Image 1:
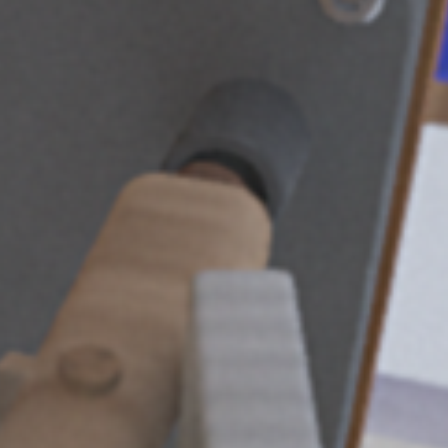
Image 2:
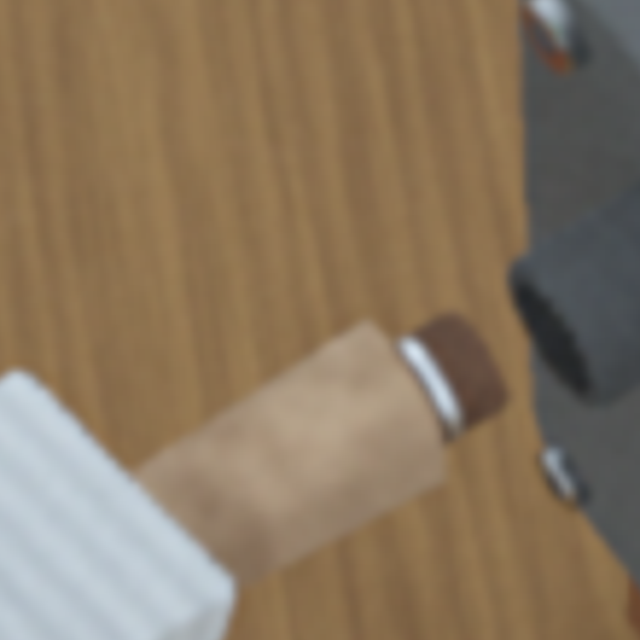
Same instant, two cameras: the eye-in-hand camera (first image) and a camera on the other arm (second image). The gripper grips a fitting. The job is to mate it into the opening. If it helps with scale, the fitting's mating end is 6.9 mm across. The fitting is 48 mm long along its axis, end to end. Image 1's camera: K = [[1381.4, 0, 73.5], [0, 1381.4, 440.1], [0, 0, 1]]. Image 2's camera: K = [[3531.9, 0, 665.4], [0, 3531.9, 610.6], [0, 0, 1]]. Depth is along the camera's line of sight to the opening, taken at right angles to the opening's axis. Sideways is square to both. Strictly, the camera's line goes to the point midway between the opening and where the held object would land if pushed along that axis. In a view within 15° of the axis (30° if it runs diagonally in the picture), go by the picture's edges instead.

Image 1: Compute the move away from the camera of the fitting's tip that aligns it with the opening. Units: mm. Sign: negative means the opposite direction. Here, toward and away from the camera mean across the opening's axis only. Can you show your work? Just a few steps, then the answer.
Image 1: leading end at (207, 202), opening at (220, 193)
Image 2: leading end at (479, 358), opening at (552, 338)
Let g be the gap along the axis, d the offset away from image 1's camera, and s the offset to the right in image 1
s ≈ -0.5 mm
In image 1 it looks 1.0 mm out along the axis: 0.5 g + 0.86 d = 1.0
In image 2 it looks 4.4 mm out along the axis: 0.96 g - 0.02 d - 0.26 s = 4.4
Solving: g = 4.4 mm, d = -1.4 mm
Answer: +1.4
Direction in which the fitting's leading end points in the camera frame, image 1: [0.31, -0.57, 0.76]
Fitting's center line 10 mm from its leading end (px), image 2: (340, 440)
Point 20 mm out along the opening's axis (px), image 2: (279, 510)
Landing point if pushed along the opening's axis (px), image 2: (538, 321)
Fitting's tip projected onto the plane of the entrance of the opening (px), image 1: (221, 177)
